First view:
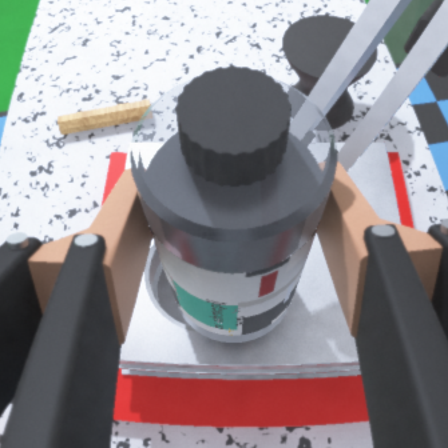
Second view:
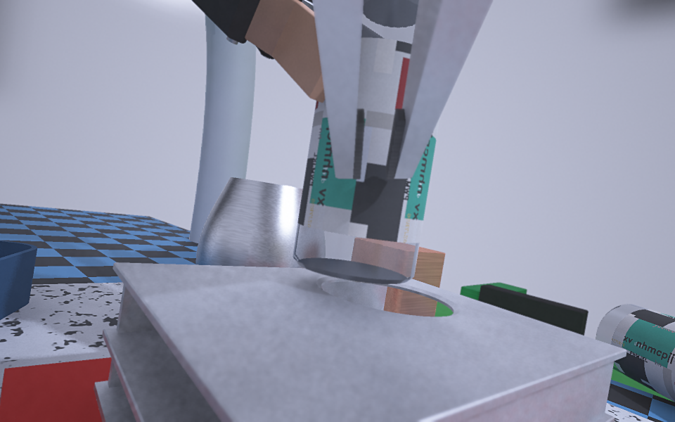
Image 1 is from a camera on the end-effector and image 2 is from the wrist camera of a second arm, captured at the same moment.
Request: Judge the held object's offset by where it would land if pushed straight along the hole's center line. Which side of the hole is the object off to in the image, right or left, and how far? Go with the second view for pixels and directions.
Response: Left, 14.6 mm

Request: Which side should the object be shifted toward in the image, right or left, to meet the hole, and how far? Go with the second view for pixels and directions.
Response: Right, 14.6 mm

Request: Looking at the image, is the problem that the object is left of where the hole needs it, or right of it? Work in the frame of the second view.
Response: It's left of it.
